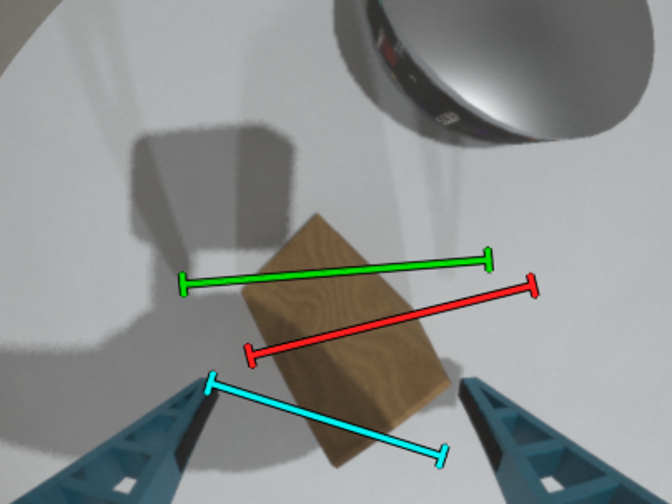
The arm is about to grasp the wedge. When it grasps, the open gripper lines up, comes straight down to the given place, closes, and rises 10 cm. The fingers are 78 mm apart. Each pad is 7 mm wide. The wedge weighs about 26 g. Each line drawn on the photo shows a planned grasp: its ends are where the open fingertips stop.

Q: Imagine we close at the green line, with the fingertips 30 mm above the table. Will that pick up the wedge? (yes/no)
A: no
